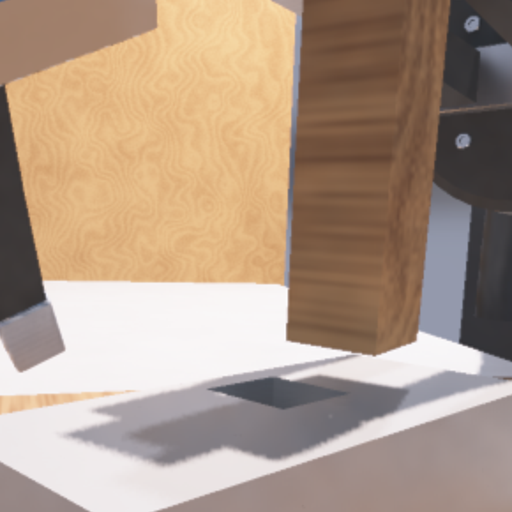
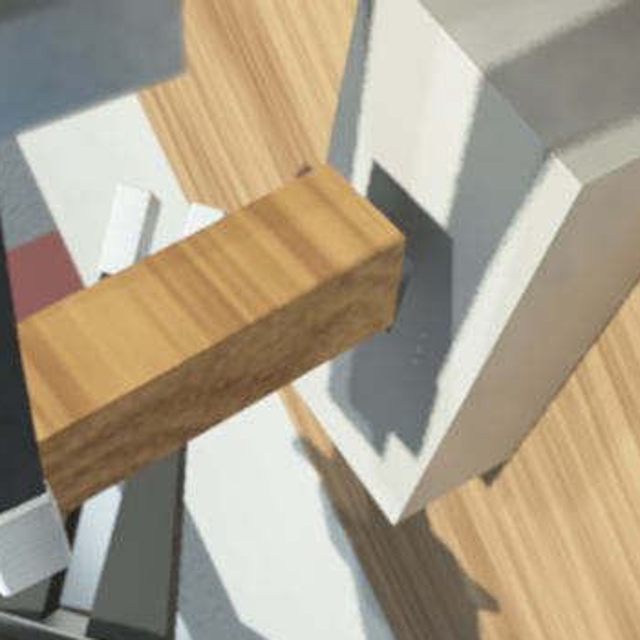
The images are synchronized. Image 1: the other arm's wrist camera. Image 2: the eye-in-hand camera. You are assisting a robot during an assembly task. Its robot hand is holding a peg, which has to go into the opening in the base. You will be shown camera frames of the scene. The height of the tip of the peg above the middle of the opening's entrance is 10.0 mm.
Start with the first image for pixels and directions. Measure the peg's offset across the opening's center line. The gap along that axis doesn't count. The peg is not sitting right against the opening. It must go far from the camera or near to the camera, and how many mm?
Near to the camera, by 10.0 mm.
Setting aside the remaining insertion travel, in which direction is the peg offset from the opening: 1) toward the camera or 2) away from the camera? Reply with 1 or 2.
2
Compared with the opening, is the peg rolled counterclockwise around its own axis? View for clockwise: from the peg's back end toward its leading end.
Yes
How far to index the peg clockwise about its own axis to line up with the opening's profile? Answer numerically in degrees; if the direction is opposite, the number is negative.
+8
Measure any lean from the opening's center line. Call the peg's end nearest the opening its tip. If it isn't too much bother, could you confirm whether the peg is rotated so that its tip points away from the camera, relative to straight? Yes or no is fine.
Yes
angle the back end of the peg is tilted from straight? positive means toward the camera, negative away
+3°
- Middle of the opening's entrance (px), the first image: (277,391)
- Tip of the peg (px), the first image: (352,341)
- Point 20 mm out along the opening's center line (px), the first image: (281,297)
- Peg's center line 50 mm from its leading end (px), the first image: (369,102)
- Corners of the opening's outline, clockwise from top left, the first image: (205,389), (273,376), (350,393), (283,409)
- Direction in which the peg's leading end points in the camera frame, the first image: [-0.02, 0.97, 0.23]
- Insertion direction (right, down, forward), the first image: [-0.02, 0.98, 0.18]
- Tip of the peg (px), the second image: (361,245)
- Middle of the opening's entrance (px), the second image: (369,261)
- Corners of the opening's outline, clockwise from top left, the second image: (347,182), (414,266), (389,334), (329,257)
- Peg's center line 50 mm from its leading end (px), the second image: (117,380)
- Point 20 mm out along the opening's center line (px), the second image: (284,302)
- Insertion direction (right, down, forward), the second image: [0.84, -0.47, 0.26]
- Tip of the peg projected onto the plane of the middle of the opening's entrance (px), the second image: (406,224)
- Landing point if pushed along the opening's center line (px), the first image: (349,385)
